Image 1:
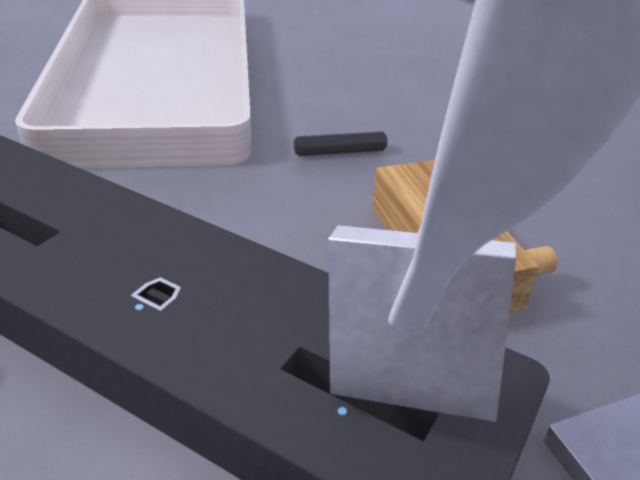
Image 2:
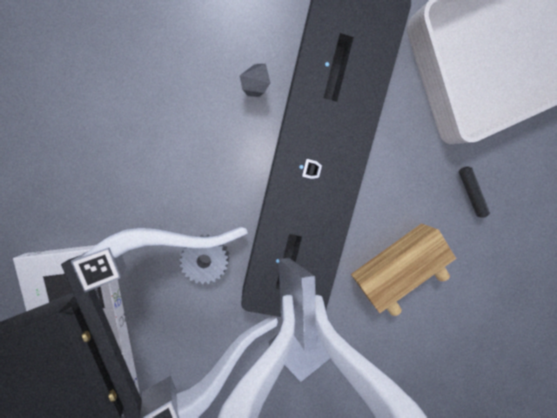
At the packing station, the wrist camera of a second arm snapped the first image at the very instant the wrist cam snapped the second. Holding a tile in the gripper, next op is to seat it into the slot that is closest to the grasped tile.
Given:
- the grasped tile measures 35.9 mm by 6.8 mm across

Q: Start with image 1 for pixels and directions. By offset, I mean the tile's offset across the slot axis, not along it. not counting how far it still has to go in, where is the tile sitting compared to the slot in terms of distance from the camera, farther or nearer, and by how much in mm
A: nearer, 4.6 mm

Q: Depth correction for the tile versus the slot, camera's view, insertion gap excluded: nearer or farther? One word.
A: farther

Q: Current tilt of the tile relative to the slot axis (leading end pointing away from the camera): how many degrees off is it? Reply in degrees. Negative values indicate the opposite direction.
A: -12

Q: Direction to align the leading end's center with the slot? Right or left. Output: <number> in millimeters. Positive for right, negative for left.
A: -12.7

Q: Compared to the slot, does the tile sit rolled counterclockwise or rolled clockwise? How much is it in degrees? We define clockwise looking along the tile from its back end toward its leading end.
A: Counterclockwise, 15°

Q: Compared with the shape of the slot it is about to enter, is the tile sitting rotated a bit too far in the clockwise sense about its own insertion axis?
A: No

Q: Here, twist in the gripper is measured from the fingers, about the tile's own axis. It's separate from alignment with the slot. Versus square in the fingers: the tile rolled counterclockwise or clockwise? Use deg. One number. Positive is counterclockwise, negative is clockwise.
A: 2

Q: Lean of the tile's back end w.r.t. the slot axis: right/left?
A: Left

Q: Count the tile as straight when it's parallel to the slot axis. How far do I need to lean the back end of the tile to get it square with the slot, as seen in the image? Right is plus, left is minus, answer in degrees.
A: 6°
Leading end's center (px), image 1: [412, 398]
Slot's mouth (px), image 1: [357, 390]
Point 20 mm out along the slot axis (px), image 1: [364, 331]
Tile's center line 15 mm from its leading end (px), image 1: [415, 341]
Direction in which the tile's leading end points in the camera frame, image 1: [0.02, 0.91, 0.42]
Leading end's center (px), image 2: [284, 286]
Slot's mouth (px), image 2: [288, 262]
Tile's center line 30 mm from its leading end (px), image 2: [303, 306]
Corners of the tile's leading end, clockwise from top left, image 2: [278, 259], [288, 257], [291, 314], [280, 315]
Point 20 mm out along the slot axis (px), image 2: [293, 276]
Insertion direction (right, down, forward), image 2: [-0.09, -0.14, 0.99]
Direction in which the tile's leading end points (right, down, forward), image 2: [-0.28, -0.01, 0.96]
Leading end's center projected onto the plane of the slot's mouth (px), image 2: [283, 282]
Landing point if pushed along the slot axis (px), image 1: [409, 416]

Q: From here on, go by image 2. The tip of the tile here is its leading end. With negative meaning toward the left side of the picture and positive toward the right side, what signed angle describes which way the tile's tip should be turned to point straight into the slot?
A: +13°

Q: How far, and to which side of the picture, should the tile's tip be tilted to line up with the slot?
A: 13° to the right

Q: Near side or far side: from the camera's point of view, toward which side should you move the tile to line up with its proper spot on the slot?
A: Near side
